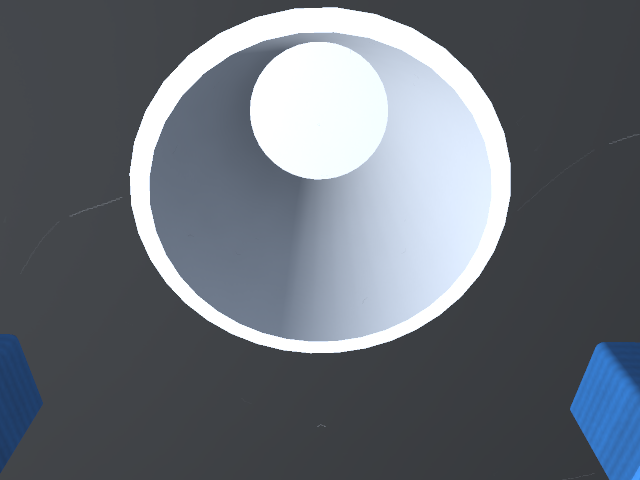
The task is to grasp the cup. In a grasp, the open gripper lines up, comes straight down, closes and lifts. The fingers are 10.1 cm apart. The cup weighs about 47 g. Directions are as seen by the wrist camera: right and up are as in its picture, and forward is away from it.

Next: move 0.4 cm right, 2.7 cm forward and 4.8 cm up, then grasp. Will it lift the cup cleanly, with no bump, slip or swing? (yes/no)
yes
